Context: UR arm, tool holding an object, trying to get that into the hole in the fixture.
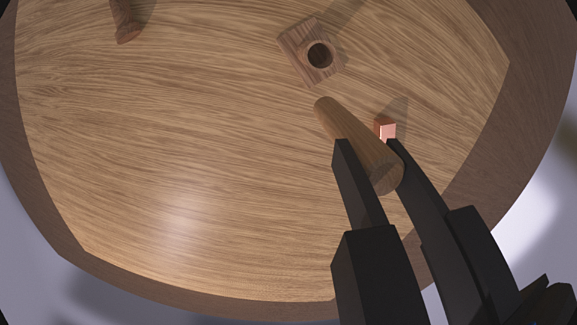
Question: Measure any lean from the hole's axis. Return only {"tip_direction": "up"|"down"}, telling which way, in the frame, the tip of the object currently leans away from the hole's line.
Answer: {"tip_direction": "down"}

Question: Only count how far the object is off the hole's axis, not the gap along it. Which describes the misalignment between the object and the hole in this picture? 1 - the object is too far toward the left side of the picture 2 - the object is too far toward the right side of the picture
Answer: 2

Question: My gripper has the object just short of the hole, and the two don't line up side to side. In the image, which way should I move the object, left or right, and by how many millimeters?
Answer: Left, 2.6 mm

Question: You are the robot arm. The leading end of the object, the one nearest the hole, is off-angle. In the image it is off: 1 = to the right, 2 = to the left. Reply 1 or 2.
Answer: 2

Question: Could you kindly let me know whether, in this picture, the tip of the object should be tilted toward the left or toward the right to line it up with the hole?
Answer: The tip should be tilted toward the right.

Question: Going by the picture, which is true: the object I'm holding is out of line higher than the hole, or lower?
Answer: lower
